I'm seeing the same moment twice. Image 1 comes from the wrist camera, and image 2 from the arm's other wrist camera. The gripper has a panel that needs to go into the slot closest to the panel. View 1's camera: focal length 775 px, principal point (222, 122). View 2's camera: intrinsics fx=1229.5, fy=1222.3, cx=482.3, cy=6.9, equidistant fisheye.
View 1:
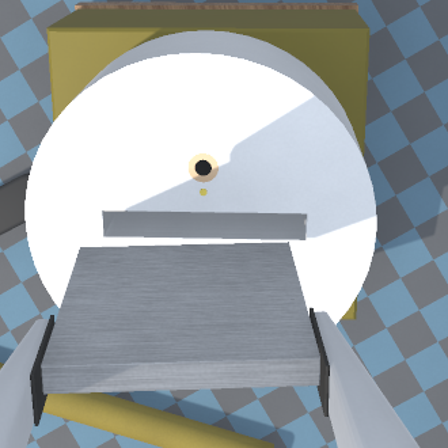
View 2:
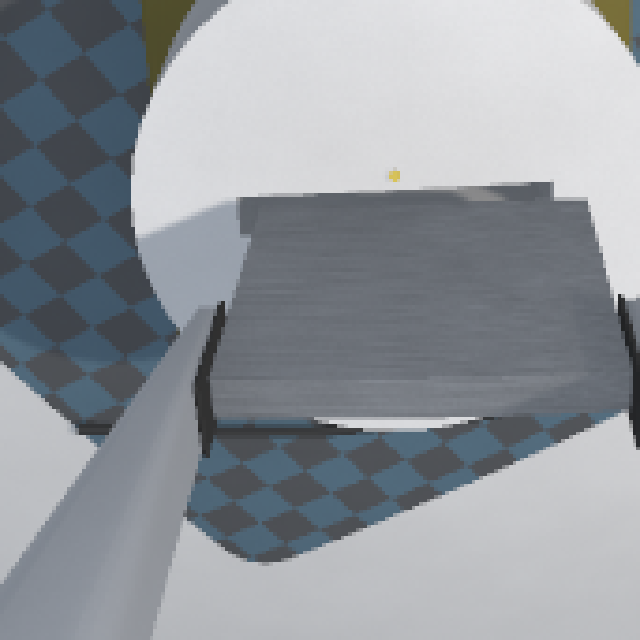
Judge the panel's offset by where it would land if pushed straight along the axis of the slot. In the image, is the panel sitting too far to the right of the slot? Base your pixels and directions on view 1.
No

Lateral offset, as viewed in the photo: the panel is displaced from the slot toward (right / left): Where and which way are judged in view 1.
Left

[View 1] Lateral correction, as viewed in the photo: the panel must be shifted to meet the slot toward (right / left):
Right

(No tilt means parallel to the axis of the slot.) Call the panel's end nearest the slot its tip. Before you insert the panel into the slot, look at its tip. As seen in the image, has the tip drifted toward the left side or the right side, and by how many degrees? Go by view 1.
The left side, 5 degrees

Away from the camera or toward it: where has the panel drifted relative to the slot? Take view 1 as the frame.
Away from it

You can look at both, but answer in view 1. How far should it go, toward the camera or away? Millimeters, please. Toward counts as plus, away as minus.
+4.2 mm
